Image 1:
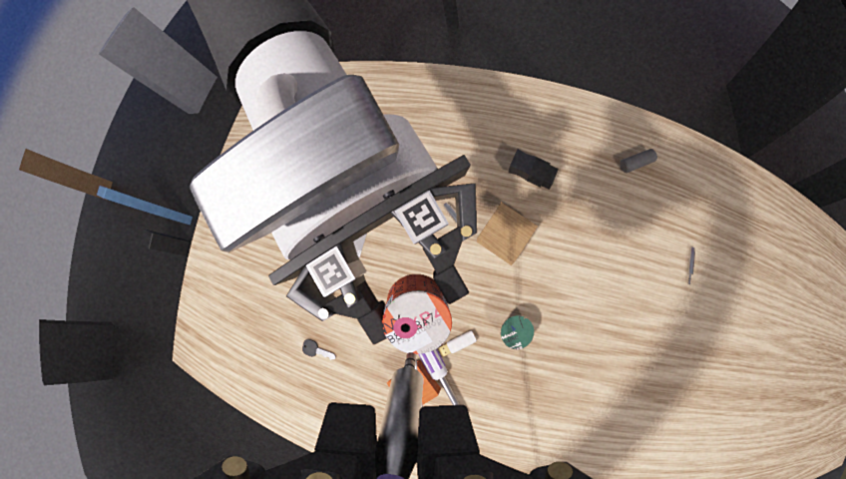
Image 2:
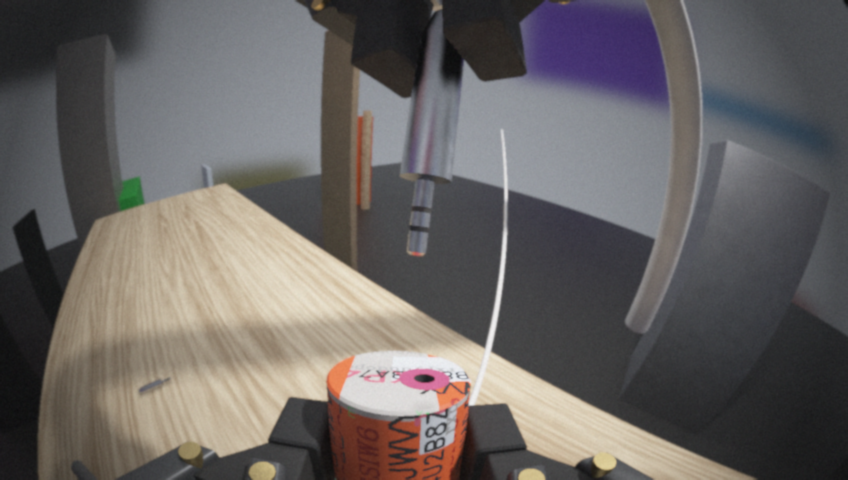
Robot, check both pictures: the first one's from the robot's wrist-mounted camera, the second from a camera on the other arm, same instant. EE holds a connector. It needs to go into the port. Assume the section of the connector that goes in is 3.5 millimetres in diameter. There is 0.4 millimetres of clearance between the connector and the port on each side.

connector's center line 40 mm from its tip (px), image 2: (441, 58)
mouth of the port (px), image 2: (424, 378)
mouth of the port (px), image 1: (405, 328)
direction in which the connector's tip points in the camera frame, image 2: [-0.13, 0.99, 0.06]
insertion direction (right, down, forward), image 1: [-0.03, -0.20, 0.98]
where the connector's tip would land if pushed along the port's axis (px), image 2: (411, 378)

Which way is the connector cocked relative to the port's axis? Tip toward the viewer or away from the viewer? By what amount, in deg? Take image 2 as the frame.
away, 1.2°
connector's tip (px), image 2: (415, 254)
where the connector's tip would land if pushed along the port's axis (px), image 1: (410, 325)

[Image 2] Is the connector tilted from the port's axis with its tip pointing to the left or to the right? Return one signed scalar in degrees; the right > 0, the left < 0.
-4.9
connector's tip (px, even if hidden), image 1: (411, 355)

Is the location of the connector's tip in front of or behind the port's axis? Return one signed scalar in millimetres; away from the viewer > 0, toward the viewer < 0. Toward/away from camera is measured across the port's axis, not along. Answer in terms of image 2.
0

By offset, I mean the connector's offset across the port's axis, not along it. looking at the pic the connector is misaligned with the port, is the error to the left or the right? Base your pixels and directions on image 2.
to the left

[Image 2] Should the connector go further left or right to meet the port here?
right
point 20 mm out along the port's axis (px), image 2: (429, 278)
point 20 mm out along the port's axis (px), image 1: (404, 352)
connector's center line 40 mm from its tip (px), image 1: (397, 443)

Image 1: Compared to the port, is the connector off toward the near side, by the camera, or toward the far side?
Toward the near side, 1 mm.

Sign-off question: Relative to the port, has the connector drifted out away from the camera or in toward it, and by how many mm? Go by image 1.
In toward the camera, 1 mm

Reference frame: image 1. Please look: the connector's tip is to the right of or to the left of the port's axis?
right
